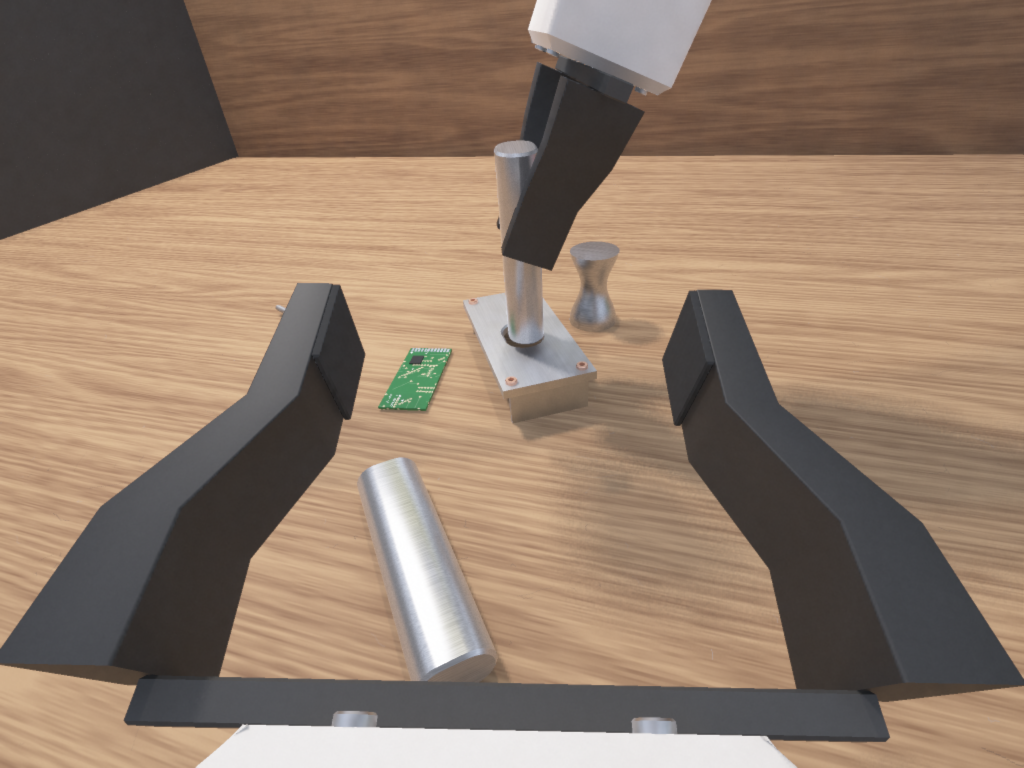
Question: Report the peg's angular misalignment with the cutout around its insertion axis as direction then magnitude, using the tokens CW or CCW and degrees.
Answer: CW 10
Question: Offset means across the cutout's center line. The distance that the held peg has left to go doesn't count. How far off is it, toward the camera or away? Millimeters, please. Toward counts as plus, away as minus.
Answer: +7 mm
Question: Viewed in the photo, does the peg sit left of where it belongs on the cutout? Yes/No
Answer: No
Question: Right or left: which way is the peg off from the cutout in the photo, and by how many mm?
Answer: Right, 2 mm
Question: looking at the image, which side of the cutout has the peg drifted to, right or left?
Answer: right
